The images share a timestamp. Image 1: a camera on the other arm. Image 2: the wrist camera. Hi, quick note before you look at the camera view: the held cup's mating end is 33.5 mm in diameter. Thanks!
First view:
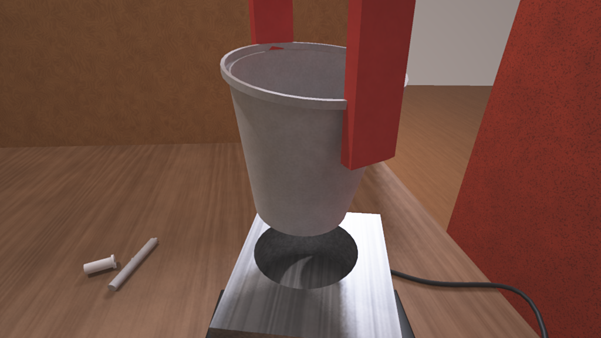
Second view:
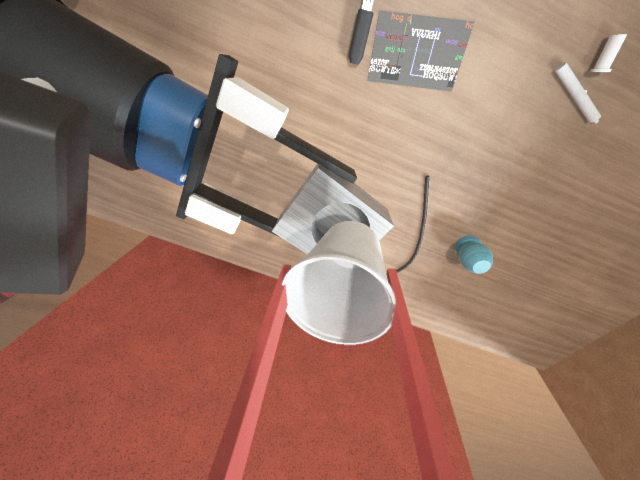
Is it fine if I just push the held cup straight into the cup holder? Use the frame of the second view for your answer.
No. Swing the held cup's tail end 9 degrees to the right, pivoting on its leading end. Shift the held cup 6.6 mm to the left and 2.5 mm nearer to the camera. Then guide it straight in.
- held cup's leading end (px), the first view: [301, 202]
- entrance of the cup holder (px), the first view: [305, 248]
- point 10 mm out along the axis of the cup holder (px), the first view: [305, 226]
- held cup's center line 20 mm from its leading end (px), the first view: [305, 155]
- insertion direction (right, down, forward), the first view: [0.01, 0.89, 0.45]
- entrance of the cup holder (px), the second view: [340, 230]
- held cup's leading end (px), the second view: [351, 246]
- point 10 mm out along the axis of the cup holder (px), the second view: [340, 237]
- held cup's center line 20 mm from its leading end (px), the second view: [346, 265]
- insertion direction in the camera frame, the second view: [0.07, -0.51, 0.86]
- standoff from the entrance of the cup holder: 15.6 mm
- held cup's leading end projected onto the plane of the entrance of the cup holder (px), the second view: [350, 233]
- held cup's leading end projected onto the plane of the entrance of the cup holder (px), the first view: [301, 236]
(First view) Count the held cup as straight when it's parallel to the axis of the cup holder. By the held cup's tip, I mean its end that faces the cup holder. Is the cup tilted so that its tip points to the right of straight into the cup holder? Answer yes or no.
no
